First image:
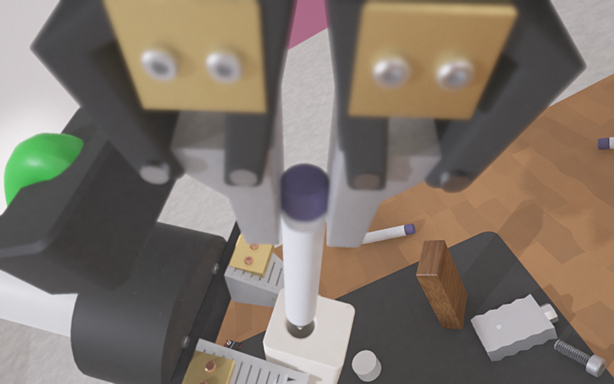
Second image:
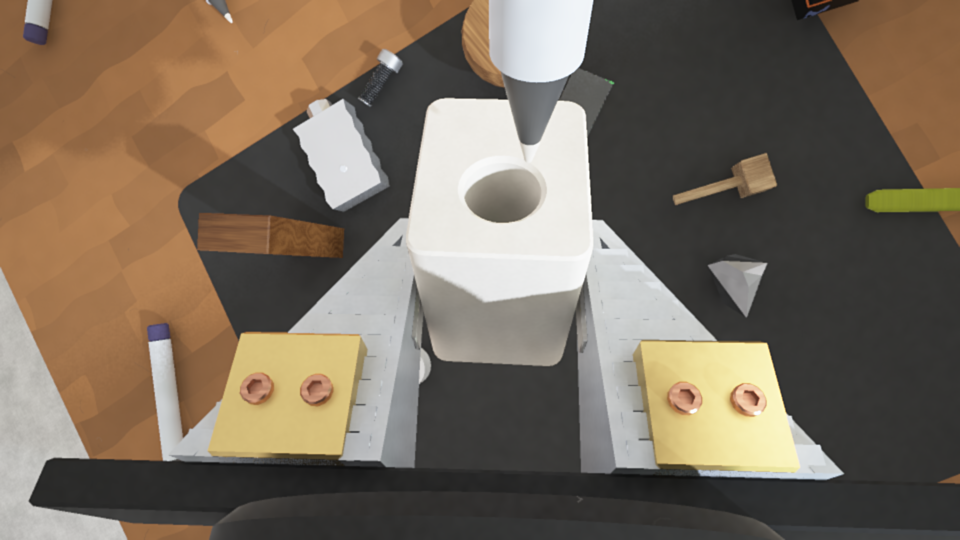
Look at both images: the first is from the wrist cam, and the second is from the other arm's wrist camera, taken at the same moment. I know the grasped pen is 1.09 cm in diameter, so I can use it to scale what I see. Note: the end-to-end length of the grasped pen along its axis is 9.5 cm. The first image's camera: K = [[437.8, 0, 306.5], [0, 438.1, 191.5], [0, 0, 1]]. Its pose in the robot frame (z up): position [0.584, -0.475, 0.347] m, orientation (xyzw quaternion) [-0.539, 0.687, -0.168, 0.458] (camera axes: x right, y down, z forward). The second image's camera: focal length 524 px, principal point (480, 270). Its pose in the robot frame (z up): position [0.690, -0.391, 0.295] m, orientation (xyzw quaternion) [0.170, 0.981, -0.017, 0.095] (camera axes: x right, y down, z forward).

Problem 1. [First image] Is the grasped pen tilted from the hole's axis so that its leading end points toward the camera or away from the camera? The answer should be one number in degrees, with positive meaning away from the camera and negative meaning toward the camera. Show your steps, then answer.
If it were straight, the grasped pen would be seen about 19° from end-on
It's seen about 19° from end-on
Its rear end leans 19 - 19 = 0°
Final answer: 0
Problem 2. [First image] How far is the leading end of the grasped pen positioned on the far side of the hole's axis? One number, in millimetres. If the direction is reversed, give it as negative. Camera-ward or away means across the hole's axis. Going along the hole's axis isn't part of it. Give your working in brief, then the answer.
The first image: leading end at (300, 327), hole at (300, 323)
The second image: leading end at (528, 159), hole at (502, 188)
Let g be the gap along the axis, d the offset away from the first image's camera, and s the offset to the right in the first image
s ≈ -0.1 mm
In the first image it looks -1.7 mm out along the axis: 0.33 g + 0.94 d = -1.7
In the second image it looks 4.1 mm out along the axis: 0.65 g - 0.17 d + 0.74 s = 4.1
Solving: g = 5.4 mm, d = -3.7 mm
Final answer: -3.7
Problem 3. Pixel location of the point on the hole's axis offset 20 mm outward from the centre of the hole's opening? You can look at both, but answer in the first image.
(301, 304)
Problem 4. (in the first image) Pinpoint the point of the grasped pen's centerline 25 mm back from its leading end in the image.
(301, 303)
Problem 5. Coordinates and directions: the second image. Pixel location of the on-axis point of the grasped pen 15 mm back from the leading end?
(534, 71)
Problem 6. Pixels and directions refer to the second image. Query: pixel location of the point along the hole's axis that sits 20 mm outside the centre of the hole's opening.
(504, 79)
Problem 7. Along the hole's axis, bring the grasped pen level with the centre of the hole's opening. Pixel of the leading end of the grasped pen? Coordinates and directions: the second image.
(526, 185)
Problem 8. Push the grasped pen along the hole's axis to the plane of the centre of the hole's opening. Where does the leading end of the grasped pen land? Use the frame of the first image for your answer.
(300, 332)
